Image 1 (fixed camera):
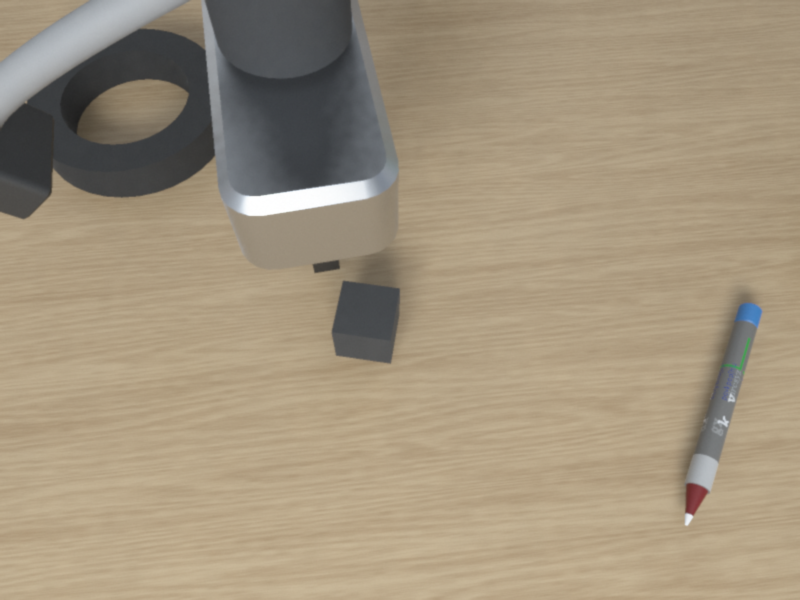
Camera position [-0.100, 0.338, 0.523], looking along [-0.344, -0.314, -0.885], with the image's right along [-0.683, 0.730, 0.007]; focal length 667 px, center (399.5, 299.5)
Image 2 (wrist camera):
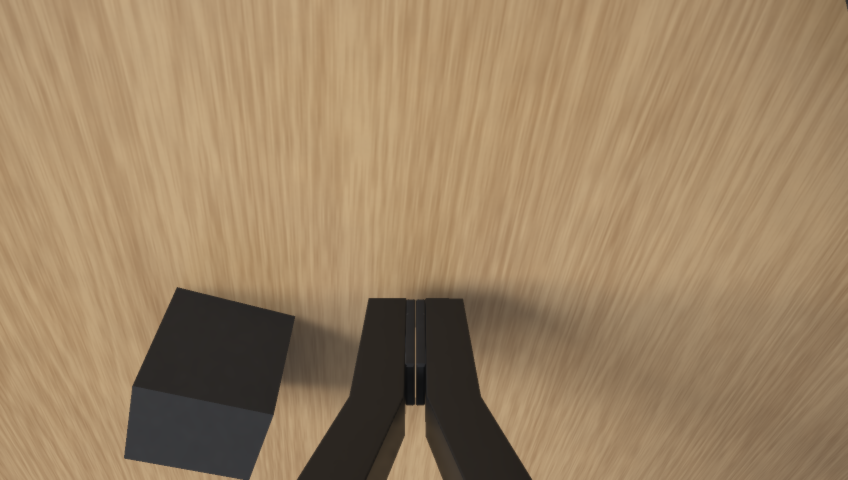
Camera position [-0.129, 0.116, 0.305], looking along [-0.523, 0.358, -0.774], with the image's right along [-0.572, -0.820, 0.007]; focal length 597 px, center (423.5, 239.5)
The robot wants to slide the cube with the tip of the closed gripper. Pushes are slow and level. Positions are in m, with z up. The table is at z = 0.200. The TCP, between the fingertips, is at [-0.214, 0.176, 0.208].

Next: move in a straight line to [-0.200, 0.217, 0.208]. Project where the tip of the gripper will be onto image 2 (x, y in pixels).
[249, 353]

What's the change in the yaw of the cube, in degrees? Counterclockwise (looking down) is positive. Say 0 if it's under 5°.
19

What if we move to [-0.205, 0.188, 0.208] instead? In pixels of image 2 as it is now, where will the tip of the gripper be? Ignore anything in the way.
[353, 317]

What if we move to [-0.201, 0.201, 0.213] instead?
[296, 348]
